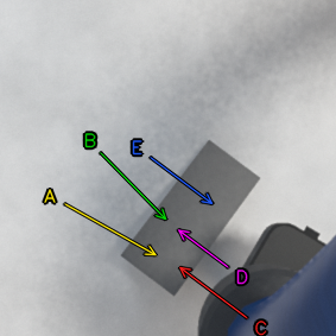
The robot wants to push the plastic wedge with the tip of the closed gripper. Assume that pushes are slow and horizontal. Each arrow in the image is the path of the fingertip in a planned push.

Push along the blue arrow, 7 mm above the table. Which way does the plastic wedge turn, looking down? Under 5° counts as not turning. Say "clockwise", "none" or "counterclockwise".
clockwise
